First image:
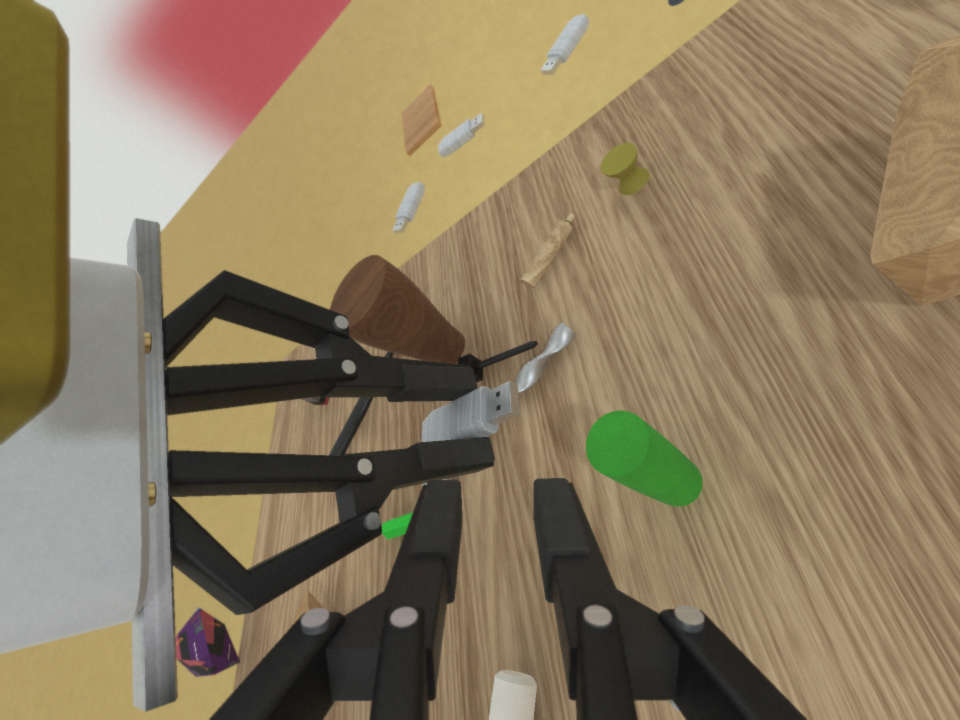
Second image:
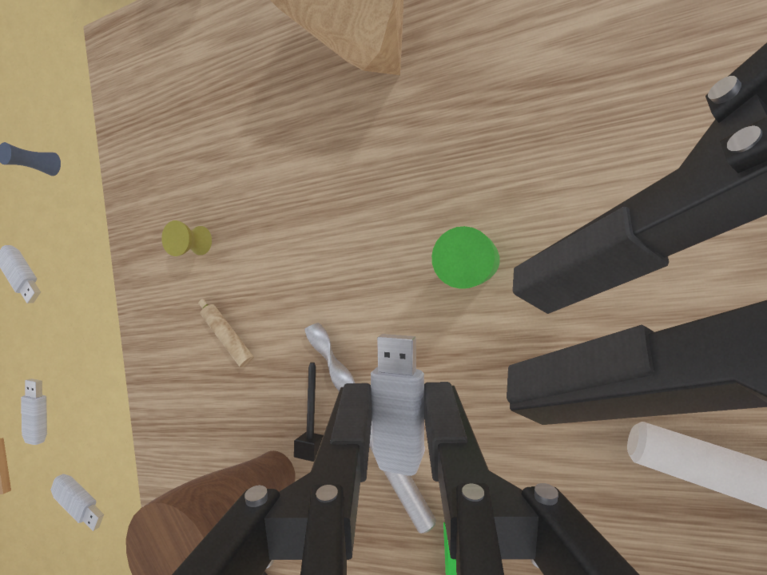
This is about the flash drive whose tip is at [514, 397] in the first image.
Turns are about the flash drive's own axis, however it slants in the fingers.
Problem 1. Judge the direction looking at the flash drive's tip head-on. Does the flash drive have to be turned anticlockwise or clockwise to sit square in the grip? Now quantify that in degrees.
18° anticlockwise
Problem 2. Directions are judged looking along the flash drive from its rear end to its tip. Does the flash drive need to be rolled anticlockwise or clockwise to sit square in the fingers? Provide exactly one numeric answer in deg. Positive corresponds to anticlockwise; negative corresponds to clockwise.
-18
